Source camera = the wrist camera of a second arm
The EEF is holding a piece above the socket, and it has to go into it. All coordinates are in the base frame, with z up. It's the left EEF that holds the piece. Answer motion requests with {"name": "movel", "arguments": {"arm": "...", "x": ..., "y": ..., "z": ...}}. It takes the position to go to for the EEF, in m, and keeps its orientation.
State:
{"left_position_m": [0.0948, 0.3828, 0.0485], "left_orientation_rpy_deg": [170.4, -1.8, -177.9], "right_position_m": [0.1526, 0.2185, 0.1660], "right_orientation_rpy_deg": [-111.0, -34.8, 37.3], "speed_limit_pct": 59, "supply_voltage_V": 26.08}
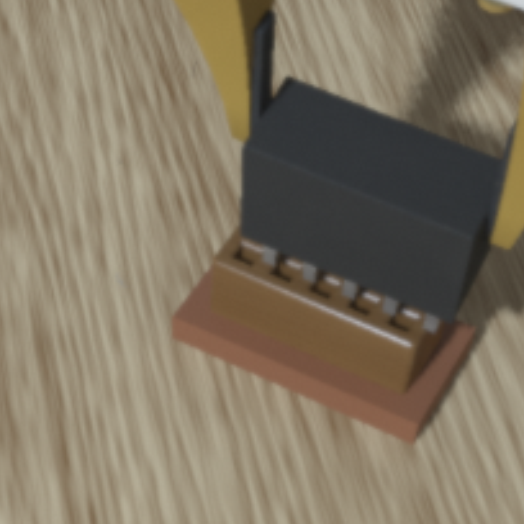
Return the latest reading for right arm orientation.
[-111.0, -34.8, 37.3]

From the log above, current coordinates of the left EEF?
[0.0948, 0.3828, 0.0485]

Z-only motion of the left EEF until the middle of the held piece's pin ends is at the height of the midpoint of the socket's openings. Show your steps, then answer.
Now at [0.0948, 0.3828, 0.0485]
Move by [0.0000, 0.0000, -0.0029]
x: 0.0948 + 0.0000 = 0.0948
y: 0.3828 + 0.0000 = 0.3828
z: 0.0485 - 0.0029 = 0.0456
Final answer: {"name": "movel", "arguments": {"arm": "left", "x": 0.0948, "y": 0.3828, "z": 0.0456}}
